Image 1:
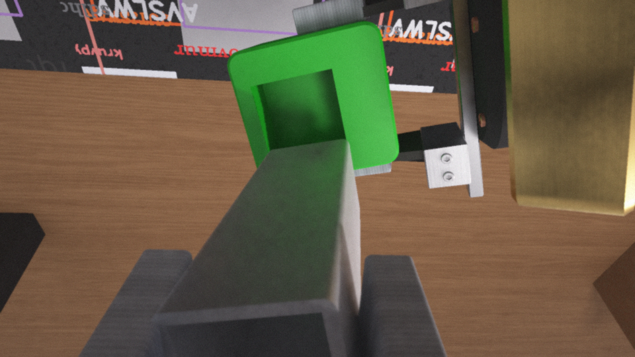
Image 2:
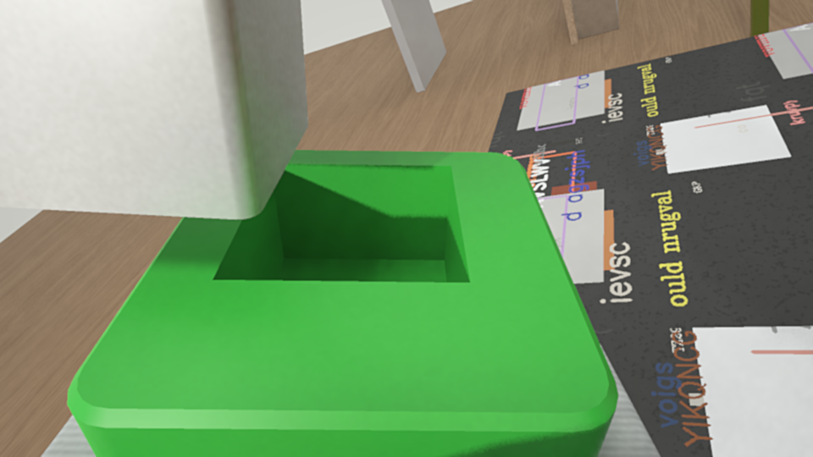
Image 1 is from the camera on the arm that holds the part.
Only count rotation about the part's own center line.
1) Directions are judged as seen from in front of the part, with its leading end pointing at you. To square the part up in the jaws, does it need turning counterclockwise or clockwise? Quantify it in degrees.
13 degrees counterclockwise

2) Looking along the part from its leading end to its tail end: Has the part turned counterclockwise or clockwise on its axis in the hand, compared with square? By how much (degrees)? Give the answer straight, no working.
13 degrees clockwise

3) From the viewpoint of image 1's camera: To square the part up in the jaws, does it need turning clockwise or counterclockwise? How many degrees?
13 degrees clockwise
